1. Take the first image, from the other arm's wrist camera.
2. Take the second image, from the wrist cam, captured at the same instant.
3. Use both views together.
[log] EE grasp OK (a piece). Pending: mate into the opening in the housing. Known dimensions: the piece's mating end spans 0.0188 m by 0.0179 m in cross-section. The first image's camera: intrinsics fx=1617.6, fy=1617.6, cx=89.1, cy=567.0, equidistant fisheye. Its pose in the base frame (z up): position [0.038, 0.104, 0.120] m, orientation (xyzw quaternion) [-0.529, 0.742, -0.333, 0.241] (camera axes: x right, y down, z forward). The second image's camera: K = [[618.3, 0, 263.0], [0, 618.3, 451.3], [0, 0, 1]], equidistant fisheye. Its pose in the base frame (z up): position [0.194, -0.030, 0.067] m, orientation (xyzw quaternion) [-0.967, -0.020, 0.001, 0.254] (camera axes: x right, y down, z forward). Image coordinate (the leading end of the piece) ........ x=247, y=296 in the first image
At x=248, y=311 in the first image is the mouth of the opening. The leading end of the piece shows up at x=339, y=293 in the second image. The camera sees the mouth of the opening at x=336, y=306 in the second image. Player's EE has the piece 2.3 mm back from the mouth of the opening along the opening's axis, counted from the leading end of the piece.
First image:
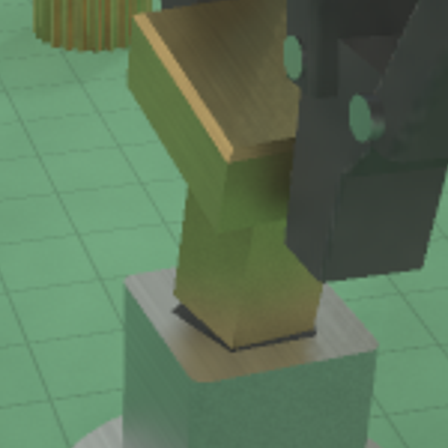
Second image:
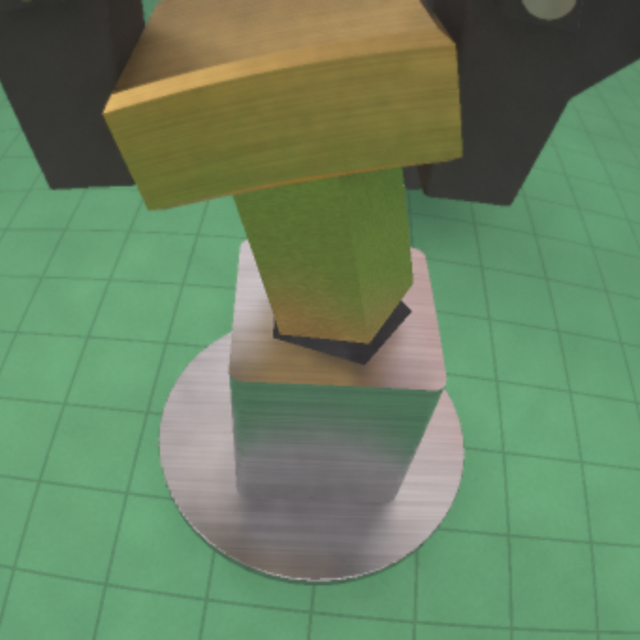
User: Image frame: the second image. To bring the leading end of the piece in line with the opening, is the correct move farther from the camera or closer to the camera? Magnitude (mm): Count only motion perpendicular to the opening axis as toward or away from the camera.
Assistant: 0 mm

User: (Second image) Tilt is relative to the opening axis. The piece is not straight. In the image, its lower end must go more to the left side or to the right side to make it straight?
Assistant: left
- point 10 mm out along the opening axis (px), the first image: x=252, y=245
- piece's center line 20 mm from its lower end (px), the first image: x=268, y=183
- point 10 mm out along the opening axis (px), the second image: x=345, y=251
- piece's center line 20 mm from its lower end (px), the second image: x=311, y=167
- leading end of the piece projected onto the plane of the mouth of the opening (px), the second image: x=337, y=305
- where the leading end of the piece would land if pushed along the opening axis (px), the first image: x=247, y=311

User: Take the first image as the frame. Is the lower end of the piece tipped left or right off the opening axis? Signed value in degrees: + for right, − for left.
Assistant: -5

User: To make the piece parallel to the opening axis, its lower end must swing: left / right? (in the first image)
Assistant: right
